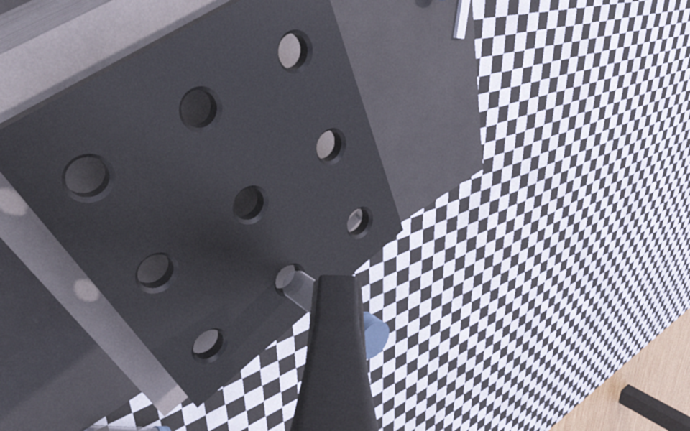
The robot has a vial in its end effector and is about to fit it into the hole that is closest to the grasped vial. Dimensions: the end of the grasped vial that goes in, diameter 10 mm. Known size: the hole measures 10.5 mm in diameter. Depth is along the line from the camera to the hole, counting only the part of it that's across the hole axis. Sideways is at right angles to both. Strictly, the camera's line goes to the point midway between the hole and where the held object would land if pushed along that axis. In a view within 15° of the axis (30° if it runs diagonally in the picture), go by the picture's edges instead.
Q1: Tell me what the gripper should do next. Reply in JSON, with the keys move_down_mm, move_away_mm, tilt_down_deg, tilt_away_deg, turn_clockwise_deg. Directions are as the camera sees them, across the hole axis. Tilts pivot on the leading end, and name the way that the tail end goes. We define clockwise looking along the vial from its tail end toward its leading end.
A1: {"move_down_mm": -0.1, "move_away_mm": 0.0, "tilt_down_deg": 0, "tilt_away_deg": 0, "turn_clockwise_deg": 0}
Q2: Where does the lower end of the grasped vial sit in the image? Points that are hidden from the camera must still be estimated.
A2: (293, 283)
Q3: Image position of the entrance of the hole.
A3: (290, 280)
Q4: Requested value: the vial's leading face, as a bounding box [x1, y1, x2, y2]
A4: [282, 271, 304, 295]
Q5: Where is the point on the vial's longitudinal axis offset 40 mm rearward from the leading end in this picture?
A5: (369, 337)
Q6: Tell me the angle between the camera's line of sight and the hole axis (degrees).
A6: 43 deg
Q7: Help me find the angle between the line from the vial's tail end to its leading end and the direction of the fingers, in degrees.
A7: 38 deg
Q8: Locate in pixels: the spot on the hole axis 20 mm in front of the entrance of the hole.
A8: (324, 304)
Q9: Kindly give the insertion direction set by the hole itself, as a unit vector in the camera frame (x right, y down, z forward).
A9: [-0.62, -0.31, 0.72]
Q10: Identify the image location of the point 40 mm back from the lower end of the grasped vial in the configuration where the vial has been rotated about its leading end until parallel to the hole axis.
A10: (369, 337)
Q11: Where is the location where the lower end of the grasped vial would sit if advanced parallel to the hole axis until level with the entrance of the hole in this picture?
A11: (290, 280)
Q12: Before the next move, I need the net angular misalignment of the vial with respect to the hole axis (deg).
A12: 0 deg
